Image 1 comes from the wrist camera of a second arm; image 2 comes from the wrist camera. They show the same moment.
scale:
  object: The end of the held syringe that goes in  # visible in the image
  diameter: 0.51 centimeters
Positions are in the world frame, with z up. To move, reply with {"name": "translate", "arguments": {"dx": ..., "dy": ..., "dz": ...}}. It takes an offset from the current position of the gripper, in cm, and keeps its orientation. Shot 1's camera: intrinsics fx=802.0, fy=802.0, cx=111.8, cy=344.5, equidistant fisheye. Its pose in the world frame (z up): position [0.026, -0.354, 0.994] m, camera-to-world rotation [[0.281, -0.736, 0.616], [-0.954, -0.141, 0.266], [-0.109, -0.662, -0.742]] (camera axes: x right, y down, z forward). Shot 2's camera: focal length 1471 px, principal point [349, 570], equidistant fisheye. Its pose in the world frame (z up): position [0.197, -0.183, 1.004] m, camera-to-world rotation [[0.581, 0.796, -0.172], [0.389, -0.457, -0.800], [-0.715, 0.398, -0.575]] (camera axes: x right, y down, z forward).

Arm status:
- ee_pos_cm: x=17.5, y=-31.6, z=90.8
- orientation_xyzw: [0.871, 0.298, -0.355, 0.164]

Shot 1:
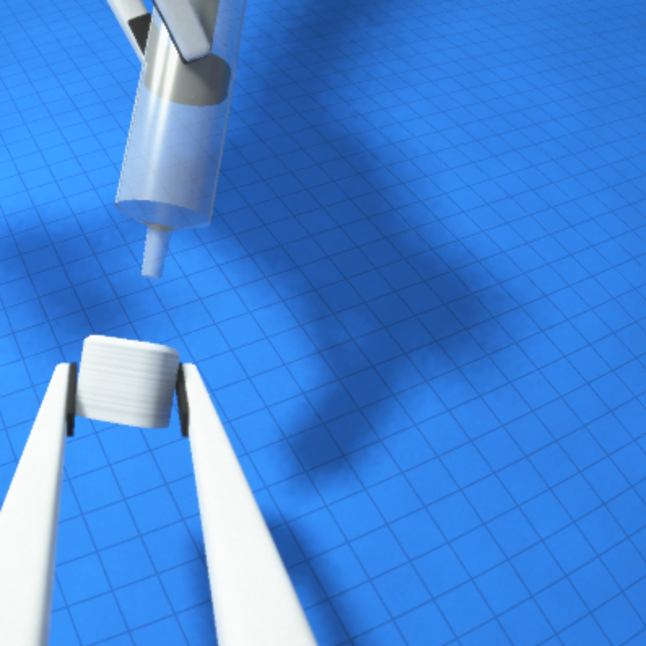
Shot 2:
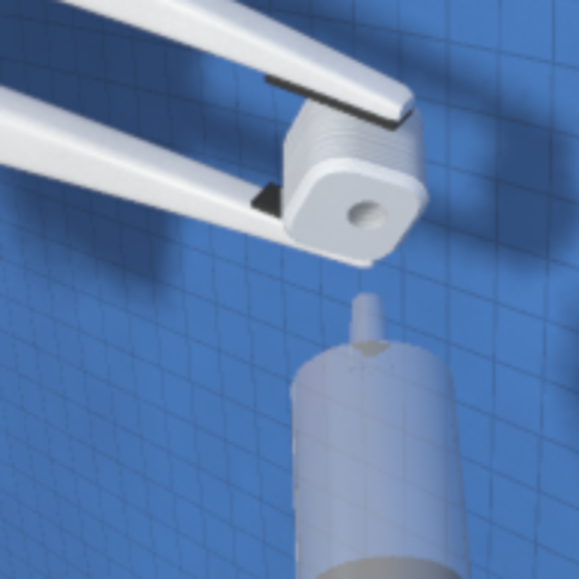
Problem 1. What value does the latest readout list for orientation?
[0.871, 0.298, -0.355, 0.164]
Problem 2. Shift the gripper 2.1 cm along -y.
{"name": "translate", "arguments": {"dx": 0.0, "dy": -2.1, "dz": 0.0}}
